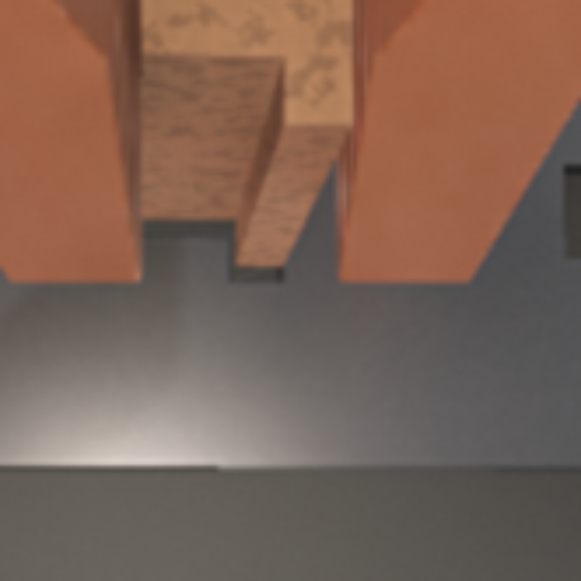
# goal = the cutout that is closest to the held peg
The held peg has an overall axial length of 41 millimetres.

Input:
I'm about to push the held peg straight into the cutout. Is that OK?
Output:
Yes. It's lined up and straight, so slide it straight in.
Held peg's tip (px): (209, 193)
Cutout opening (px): (209, 207)
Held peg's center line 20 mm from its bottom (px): (224, 124)
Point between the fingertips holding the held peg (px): (239, 60)
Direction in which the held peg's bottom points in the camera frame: [-0.05, 0.07, 1.00]
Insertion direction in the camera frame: [-0.05, 0.07, 1.00]

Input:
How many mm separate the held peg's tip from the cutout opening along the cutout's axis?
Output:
Hard to tell from nearly end-on: roughly 0 to 10 mm. A look from the side would settle it.
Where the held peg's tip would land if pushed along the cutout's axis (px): (206, 208)
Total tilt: 0.1°
